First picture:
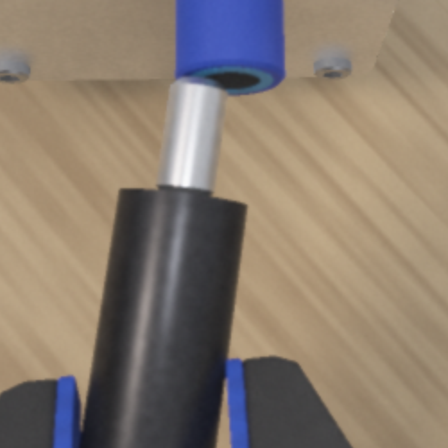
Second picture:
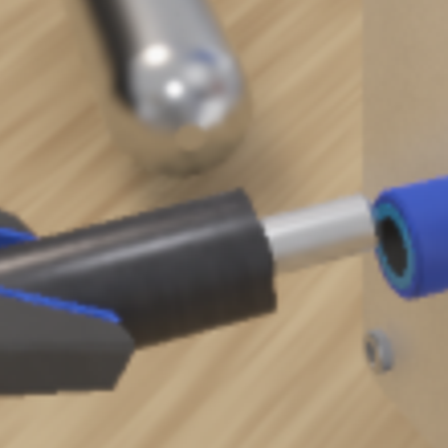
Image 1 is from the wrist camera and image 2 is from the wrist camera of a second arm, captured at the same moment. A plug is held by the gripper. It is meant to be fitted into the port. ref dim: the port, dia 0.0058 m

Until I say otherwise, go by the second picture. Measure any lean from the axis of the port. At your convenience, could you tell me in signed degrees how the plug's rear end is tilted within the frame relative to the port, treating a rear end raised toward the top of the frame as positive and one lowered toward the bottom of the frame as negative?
-2°
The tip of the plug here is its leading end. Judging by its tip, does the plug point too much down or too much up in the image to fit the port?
up
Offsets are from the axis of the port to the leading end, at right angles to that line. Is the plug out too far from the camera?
Yes
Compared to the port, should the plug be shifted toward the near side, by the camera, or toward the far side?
Toward the near side, 2 mm.
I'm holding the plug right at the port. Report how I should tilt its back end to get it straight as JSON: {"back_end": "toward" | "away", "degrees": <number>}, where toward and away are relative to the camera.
{"back_end": "toward", "degrees": 11}
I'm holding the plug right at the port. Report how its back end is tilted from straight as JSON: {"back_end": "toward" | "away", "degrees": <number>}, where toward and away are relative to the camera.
{"back_end": "away", "degrees": 11}
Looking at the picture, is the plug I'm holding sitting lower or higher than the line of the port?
higher
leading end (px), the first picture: (200, 81)
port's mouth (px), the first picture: (230, 80)
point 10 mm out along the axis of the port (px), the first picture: (231, 183)
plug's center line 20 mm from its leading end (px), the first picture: (169, 297)
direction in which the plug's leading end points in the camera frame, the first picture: [0.11, -0.97, 0.22]
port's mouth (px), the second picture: (394, 246)
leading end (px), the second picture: (375, 219)
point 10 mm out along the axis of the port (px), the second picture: (291, 270)
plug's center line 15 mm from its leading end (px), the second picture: (213, 262)
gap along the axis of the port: 1 mm
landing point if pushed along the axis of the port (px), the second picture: (380, 218)
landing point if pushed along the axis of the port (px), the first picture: (200, 76)
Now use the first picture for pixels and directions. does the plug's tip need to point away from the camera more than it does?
yes
